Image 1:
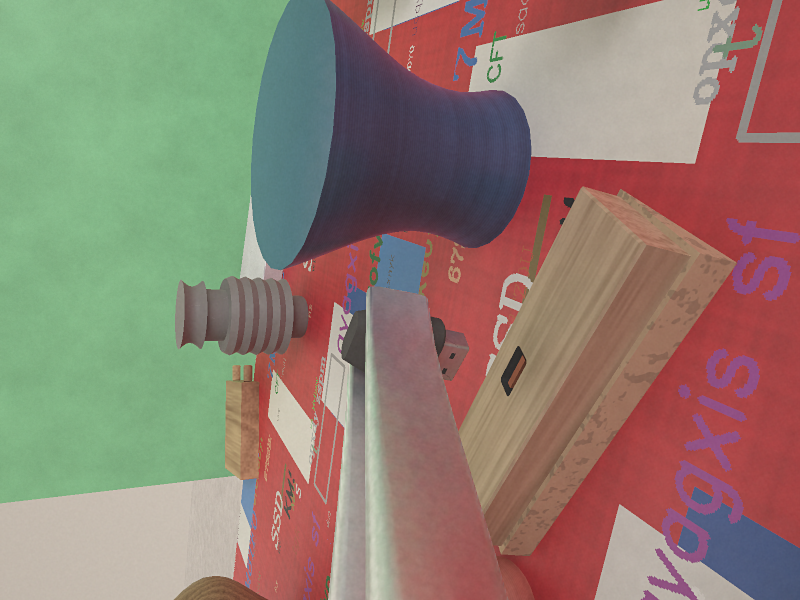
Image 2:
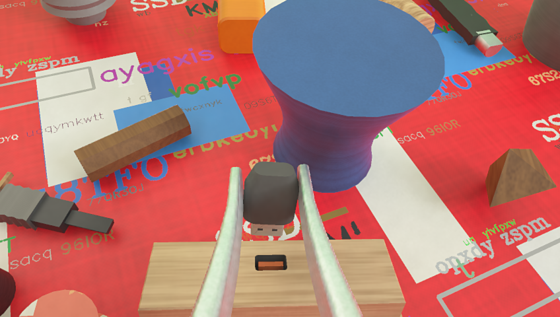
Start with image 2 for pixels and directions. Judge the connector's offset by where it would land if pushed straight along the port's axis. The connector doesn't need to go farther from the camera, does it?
No, it doesn't.

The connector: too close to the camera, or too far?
Too far

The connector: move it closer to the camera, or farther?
Closer

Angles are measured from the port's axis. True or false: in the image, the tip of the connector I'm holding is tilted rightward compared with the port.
False

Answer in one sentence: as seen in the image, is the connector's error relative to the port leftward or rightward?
Its error is leftward.

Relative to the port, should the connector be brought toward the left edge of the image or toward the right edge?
It should be brought toward the right edge.

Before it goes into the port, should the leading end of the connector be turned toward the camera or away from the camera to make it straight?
toward

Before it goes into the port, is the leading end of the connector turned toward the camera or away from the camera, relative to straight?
away

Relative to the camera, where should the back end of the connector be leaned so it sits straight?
Away from the camera
